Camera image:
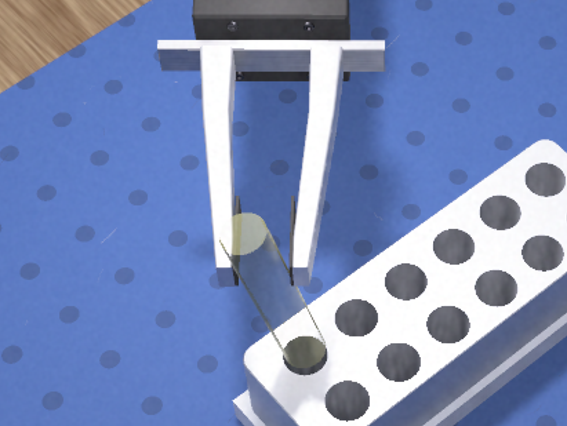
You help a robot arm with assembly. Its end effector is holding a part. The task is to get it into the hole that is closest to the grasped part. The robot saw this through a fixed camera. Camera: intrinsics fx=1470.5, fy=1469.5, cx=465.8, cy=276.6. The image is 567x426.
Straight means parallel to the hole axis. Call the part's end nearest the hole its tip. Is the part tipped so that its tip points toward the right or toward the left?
Its tip points toward the right.
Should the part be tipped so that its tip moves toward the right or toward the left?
Its tip should move toward the left.
